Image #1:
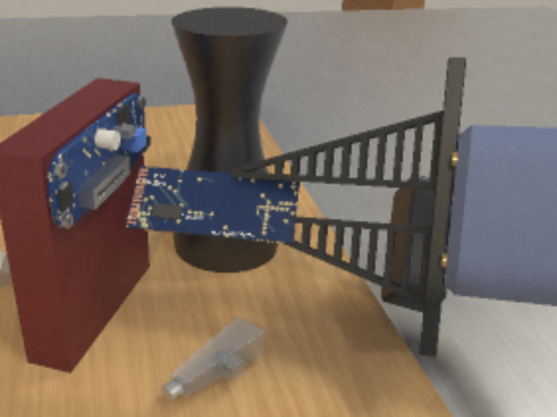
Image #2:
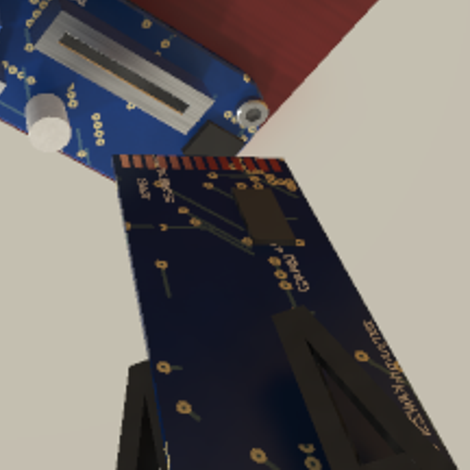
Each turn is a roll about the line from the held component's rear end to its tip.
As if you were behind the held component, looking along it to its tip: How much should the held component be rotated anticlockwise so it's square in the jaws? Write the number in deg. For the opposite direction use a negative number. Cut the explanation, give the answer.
28
